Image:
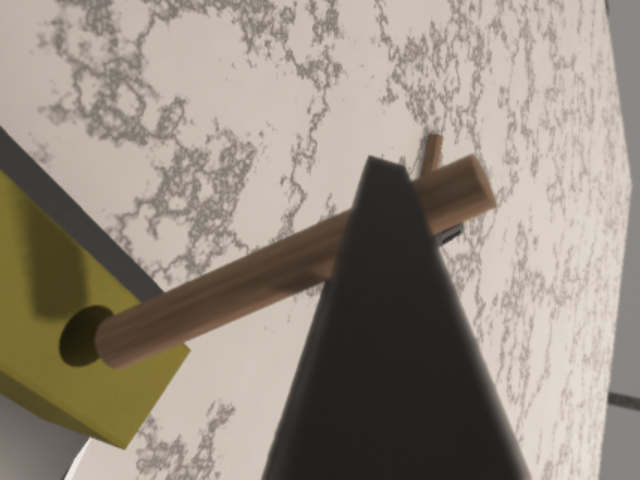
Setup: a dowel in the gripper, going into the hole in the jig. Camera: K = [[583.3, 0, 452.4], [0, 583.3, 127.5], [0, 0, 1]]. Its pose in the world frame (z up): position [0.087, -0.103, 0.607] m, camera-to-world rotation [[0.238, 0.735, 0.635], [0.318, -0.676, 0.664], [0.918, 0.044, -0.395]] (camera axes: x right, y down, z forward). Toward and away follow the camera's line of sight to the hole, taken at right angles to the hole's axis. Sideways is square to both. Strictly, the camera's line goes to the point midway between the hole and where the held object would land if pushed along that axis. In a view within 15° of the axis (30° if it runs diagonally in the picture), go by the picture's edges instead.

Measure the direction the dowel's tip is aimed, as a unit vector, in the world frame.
[0.19, -0.47, -0.87]

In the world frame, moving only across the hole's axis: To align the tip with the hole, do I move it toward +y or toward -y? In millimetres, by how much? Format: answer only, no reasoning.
0 mm

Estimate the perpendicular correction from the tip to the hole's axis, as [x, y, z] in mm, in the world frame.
[1.8, 0.4, 0.0]

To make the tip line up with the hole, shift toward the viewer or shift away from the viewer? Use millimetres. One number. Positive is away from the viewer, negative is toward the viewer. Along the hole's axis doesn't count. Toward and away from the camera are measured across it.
2

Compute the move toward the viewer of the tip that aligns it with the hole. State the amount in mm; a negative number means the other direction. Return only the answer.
-2

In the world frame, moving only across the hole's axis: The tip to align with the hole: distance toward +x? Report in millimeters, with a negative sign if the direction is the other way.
2

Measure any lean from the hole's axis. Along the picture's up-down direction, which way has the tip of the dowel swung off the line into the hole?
Downward

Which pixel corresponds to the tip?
[117, 342]

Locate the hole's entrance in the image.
[88, 335]

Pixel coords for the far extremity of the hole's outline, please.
[112, 342]

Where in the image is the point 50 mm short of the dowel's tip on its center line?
[345, 241]

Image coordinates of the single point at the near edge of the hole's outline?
[63, 328]

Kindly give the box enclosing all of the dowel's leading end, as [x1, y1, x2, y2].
[95, 316, 138, 369]

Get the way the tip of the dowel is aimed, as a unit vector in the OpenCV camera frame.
[-0.90, 0.41, 0.15]

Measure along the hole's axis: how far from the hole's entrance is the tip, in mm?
10 mm

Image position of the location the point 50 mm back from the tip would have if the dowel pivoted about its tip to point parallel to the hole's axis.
[337, 402]

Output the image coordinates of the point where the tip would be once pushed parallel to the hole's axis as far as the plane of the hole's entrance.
[81, 332]
